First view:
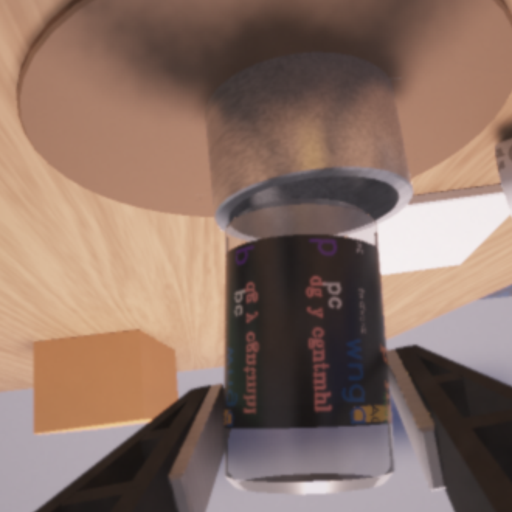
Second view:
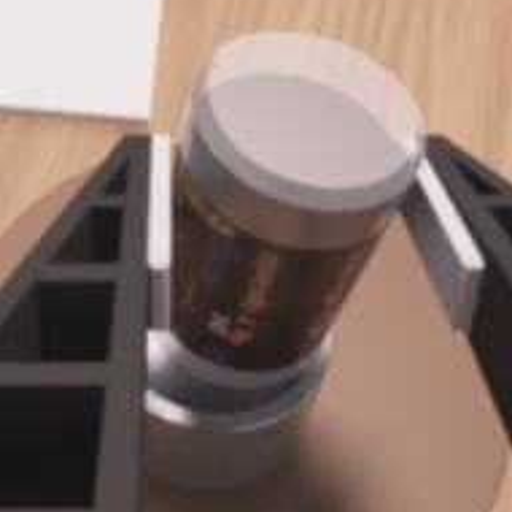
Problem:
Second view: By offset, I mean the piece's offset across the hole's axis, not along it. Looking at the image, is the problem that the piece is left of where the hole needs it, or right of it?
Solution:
It's right of it.
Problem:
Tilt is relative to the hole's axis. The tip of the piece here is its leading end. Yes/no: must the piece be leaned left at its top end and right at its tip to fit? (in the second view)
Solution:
yes
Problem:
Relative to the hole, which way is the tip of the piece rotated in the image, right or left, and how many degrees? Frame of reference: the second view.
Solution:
Left, 5.5 degrees
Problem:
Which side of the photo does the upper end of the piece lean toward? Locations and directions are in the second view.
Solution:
The right.
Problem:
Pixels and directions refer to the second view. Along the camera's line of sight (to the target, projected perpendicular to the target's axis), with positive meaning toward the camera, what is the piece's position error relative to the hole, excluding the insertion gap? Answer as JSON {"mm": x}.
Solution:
{"mm": -1.6}
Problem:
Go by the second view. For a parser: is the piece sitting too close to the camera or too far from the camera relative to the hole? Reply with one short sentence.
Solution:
It is too far from the camera.
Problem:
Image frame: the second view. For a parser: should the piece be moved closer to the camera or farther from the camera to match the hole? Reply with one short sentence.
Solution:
It should be moved closer to the camera.
